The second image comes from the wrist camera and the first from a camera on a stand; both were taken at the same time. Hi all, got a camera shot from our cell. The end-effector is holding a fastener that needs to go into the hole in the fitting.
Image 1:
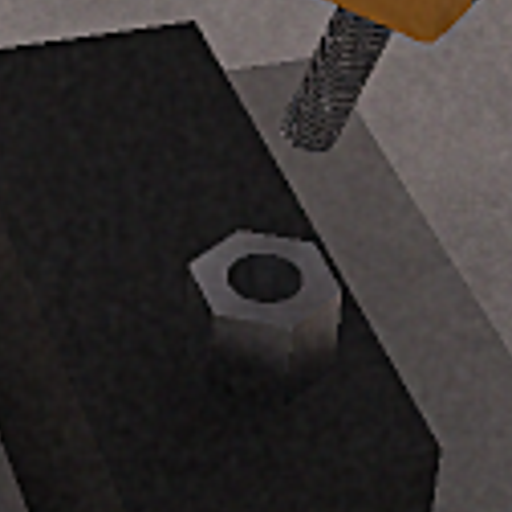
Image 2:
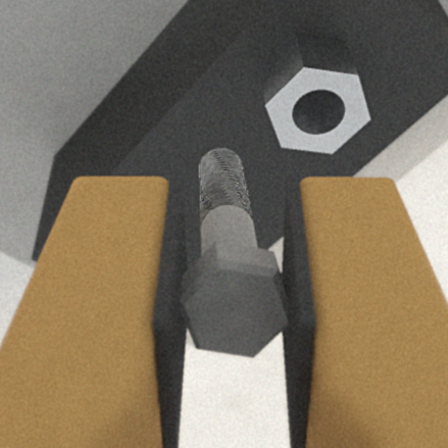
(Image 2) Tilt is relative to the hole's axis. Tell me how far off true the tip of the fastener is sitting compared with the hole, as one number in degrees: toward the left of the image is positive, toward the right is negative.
3°
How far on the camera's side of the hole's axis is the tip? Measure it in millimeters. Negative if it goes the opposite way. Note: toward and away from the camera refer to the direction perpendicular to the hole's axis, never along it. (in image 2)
-1
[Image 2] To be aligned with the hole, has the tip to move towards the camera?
Yes
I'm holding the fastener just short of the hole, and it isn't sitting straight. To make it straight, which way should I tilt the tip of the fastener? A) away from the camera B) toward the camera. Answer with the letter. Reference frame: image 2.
B
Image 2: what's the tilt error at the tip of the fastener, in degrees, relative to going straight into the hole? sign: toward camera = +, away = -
-17°
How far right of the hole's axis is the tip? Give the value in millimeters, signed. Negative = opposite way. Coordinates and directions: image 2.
-14
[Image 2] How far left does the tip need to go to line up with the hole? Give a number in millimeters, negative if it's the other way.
-14
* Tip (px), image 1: (307, 132)
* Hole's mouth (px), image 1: (264, 277)
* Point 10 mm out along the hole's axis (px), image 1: (272, 196)
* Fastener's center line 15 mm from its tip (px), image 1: (359, 29)
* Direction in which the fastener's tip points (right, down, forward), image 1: [-0.33, 0.68, 0.66]
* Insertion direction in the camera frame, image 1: [-0.07, 0.82, 0.57]
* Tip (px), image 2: (220, 168)
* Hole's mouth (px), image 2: (318, 112)
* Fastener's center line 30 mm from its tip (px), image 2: (231, 271)
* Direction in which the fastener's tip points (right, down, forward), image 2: [-0.06, -0.38, 0.92]
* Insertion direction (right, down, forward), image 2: [-0.06, -0.64, 0.77]
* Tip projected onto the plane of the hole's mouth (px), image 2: (218, 136)
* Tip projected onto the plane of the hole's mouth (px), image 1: (302, 192)
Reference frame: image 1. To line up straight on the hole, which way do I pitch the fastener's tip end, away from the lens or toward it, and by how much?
Toward the lens, 8°
